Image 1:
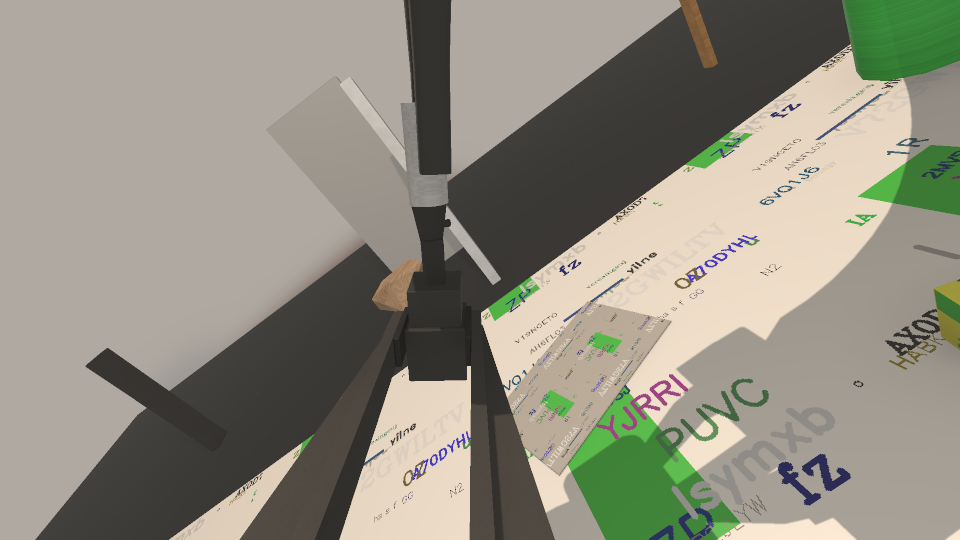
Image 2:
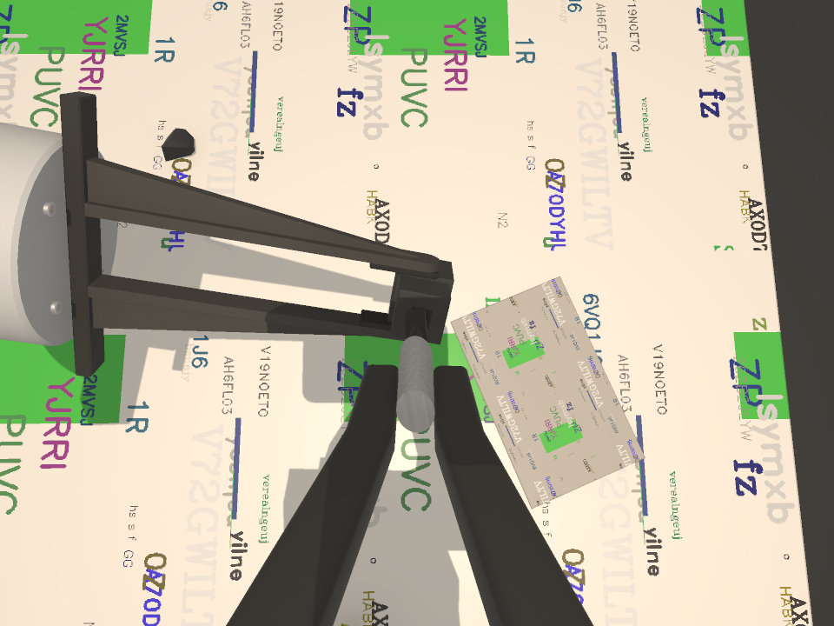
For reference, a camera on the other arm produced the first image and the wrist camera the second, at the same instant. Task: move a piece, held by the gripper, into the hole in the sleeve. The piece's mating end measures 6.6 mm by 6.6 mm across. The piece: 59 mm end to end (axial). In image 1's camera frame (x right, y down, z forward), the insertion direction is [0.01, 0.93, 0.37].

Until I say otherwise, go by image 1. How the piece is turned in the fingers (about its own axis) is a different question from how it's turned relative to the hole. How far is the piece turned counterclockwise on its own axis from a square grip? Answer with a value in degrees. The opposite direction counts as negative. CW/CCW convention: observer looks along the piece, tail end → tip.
9

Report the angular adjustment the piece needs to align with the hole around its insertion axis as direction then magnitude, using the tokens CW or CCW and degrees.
CW 19

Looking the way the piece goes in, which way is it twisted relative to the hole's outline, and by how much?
Counterclockwise, 19°

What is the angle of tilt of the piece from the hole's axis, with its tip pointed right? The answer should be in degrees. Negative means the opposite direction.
1

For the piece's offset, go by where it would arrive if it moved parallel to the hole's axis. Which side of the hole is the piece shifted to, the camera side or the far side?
The camera side, 1.3 mm.

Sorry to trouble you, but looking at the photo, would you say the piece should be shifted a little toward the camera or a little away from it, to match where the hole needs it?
away

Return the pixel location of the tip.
[434, 281]

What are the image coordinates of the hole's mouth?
[435, 280]

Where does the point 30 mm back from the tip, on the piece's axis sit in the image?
[428, 197]

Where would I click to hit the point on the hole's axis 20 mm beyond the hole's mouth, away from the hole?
[432, 226]

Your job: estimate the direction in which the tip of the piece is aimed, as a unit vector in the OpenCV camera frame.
[0.03, 0.93, 0.38]

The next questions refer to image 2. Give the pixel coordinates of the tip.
[416, 317]

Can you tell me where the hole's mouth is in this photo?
[420, 318]

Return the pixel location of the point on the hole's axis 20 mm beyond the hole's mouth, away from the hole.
[420, 344]

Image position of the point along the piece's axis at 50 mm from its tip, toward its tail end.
[415, 392]

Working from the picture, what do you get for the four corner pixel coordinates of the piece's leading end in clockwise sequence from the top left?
[406, 309], [424, 307], [427, 324], [408, 326]

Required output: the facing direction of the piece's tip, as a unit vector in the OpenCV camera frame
[0.00, -0.40, 0.92]

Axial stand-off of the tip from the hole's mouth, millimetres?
0.2 mm

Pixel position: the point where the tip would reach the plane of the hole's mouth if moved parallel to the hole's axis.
[416, 316]

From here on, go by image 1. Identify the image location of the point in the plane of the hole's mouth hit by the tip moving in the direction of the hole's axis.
[434, 281]
